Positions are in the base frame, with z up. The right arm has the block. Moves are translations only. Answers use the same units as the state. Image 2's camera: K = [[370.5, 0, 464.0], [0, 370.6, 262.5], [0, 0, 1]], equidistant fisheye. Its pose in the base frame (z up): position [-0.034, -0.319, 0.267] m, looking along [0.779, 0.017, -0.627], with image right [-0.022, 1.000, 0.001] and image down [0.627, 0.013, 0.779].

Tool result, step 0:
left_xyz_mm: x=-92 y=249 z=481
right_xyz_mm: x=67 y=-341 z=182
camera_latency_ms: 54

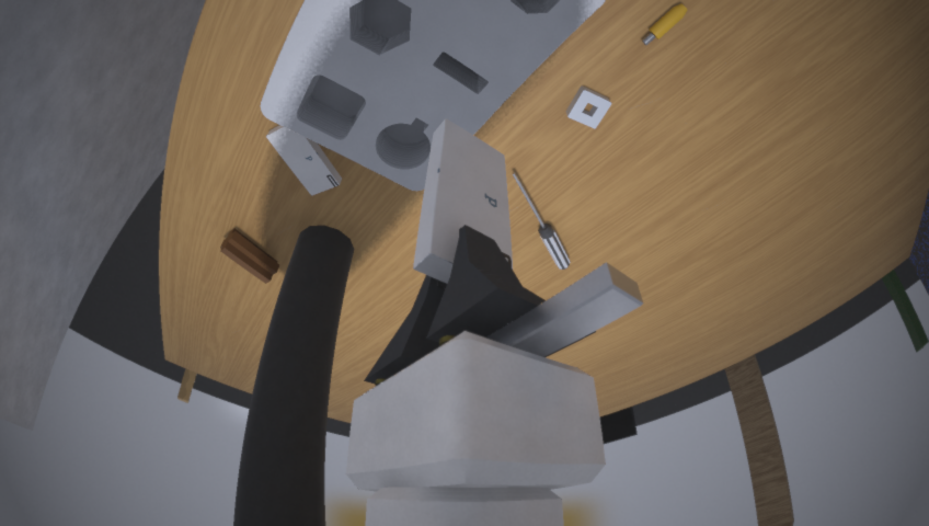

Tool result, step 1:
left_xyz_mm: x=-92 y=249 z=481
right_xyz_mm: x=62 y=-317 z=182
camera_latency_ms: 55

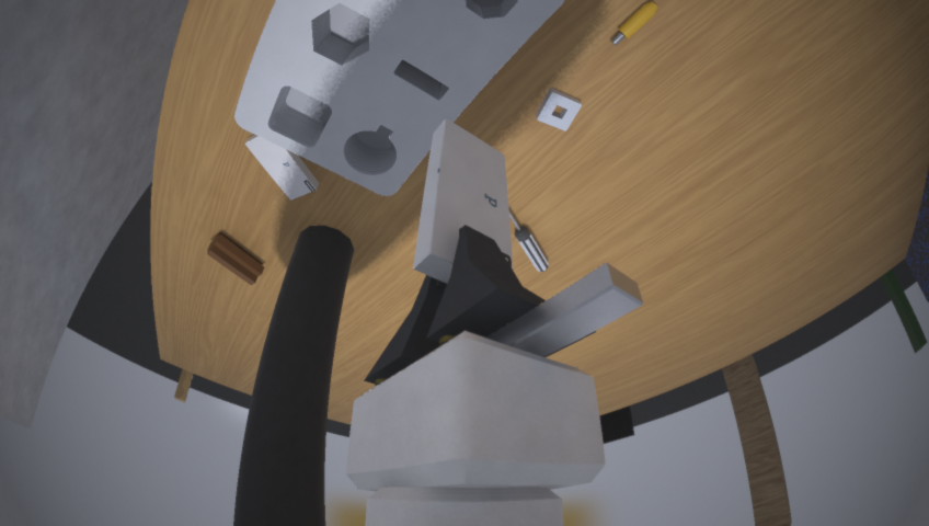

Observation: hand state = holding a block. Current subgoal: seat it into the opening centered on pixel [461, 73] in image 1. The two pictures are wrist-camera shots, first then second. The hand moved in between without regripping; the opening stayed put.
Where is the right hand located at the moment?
x=62 y=-317 z=182

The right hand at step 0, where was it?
x=67 y=-341 z=182
